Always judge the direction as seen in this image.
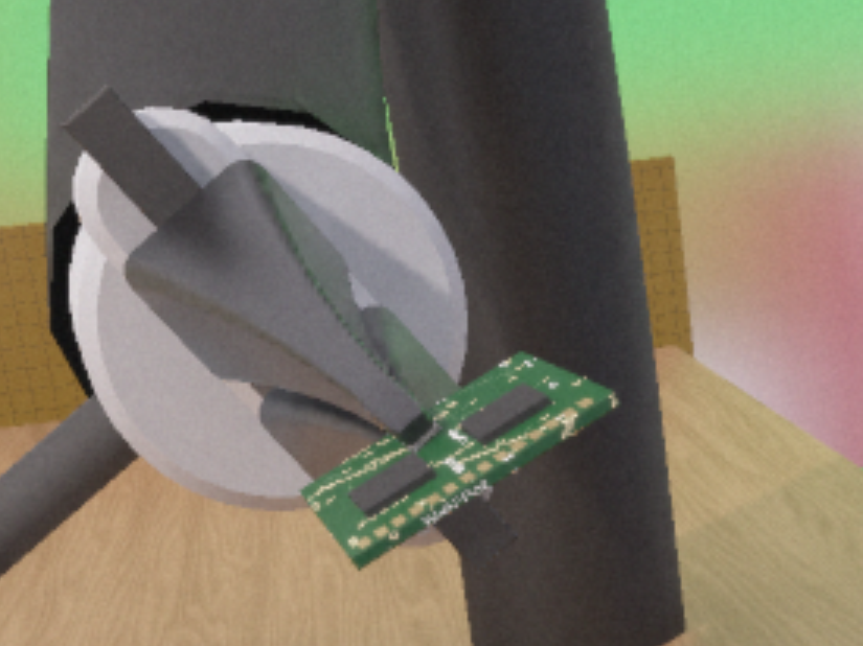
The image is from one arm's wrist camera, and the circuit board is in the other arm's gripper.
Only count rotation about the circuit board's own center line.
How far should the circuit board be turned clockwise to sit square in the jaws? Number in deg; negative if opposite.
-10
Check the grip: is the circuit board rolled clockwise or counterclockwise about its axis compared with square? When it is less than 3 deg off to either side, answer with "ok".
Clockwise
